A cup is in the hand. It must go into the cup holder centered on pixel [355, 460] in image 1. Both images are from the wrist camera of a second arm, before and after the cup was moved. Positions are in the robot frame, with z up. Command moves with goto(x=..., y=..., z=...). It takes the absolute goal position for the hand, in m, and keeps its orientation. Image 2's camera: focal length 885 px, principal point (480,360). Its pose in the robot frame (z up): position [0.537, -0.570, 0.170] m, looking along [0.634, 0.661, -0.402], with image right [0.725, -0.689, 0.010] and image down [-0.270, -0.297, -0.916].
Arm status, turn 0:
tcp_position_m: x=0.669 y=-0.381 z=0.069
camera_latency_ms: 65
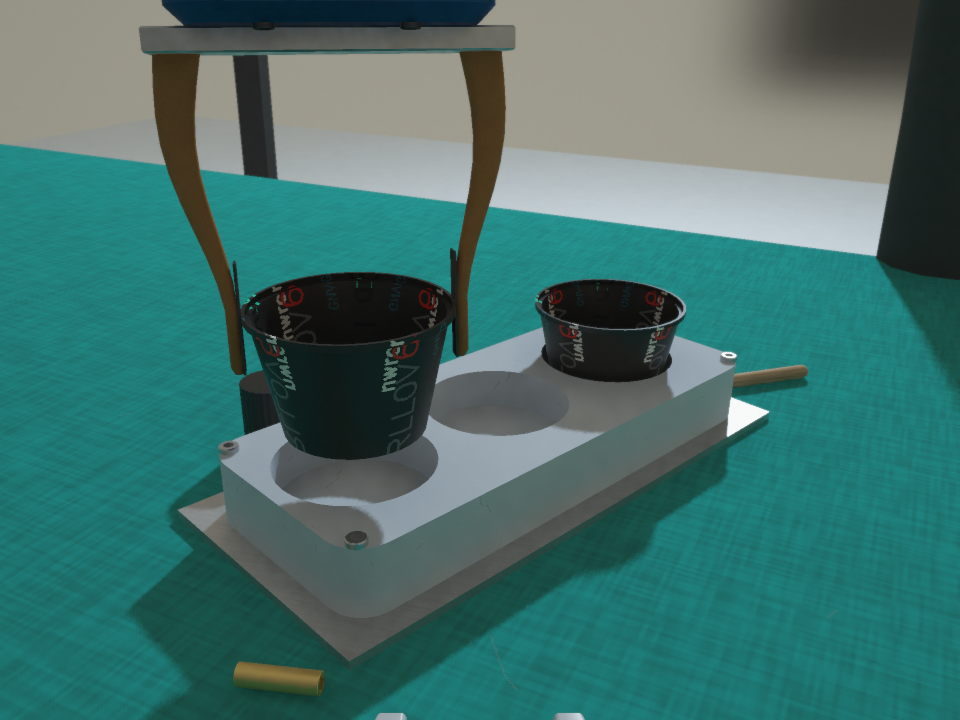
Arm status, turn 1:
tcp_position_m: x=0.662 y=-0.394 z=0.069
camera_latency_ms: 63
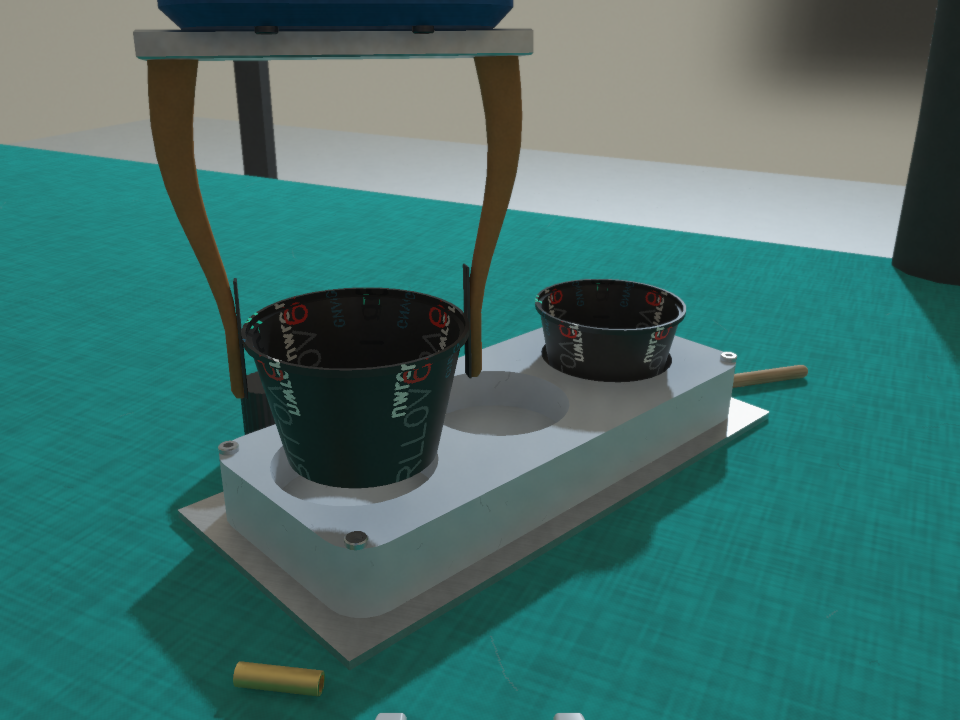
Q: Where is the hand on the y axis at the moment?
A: -0.394 m
